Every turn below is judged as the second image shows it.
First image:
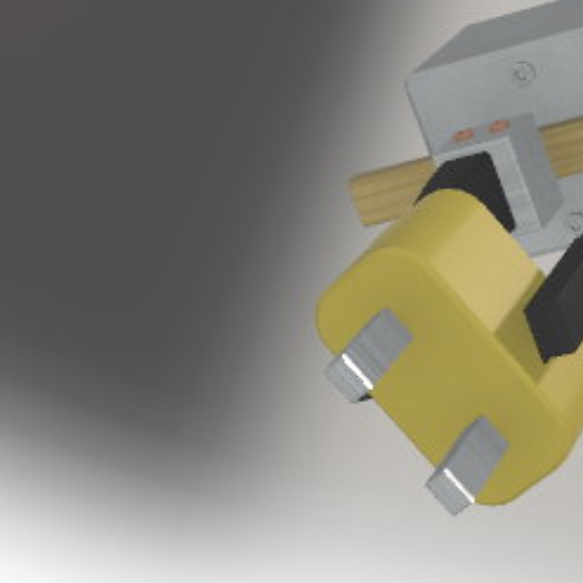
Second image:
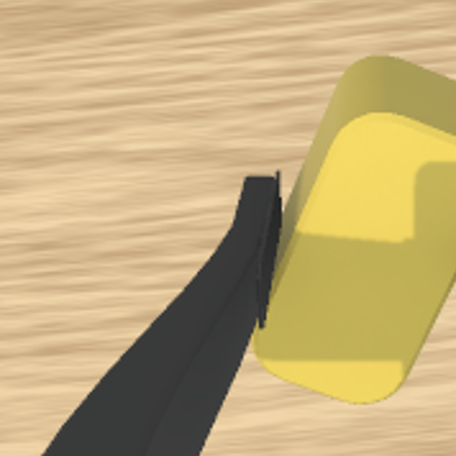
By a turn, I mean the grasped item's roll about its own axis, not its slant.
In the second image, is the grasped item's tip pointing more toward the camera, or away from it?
Away

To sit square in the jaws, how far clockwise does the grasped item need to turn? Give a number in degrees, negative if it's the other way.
-23

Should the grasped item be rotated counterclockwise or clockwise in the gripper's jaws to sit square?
Counterclockwise
